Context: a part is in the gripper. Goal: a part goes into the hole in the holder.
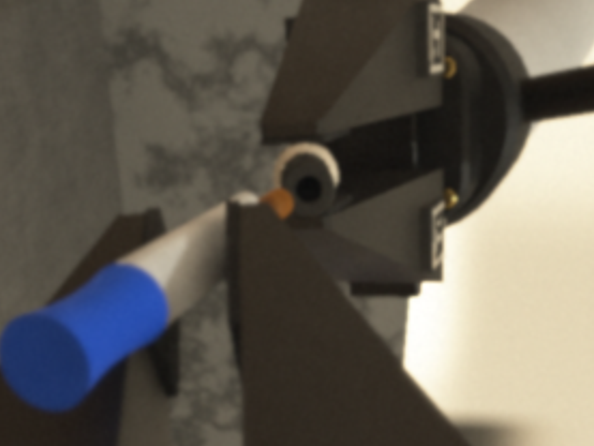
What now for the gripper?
Tilt the part's back end 16 degrees to the right and 2 degrees toward the top of the picture, pivoting on its tip. Move the part 5 mm to the right and 2 mm toward the bottom of the picture. Then push it straight in.
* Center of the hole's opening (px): [308, 189]
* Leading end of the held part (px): [279, 202]
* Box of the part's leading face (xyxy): [265, 188, 293, 217]
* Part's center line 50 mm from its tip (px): [128, 305]
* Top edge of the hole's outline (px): [308, 175]
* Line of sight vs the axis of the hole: 8 degrees
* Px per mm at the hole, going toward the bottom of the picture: 5.6
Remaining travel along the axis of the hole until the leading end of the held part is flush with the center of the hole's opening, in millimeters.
Can't tell exactly from nearly end-on: probably 22 to 38 mm. A side view would help.
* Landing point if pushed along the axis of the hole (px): [279, 177]
